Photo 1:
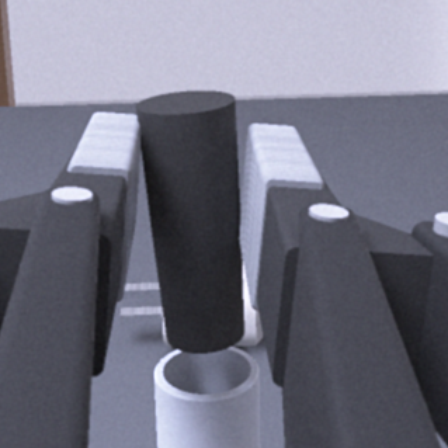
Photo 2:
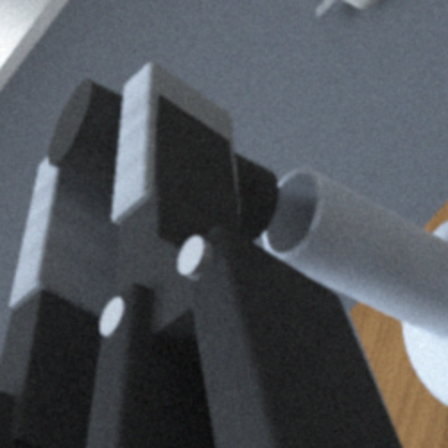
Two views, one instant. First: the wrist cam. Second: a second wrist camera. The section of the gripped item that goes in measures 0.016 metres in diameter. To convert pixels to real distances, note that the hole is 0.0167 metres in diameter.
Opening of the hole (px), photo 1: (206, 369)
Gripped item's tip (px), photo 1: (205, 333)
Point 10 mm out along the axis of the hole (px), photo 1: (205, 320)
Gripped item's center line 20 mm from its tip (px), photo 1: (196, 230)
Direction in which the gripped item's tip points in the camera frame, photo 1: [0.07, 0.97, 0.24]
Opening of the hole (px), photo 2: (290, 212)
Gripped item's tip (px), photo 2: (258, 205)
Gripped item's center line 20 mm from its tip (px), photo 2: (174, 168)
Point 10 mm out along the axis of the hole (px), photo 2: (252, 193)
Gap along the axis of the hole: 8.8 mm
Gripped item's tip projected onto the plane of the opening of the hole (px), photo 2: (291, 222)
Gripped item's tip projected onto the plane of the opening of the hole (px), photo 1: (206, 376)

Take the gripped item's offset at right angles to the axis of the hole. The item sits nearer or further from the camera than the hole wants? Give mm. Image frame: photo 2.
Nearer, 1.8 mm.

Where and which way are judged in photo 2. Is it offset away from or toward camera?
Toward

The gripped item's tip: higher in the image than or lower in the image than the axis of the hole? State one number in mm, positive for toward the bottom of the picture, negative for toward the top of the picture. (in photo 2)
1.6

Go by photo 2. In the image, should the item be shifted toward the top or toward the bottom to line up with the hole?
Toward the top

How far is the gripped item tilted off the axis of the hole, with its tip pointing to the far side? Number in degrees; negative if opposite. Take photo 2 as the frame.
-1.9

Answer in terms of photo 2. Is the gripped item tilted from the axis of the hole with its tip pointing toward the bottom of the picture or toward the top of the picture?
Up

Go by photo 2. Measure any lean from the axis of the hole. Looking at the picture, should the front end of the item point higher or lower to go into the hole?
lower
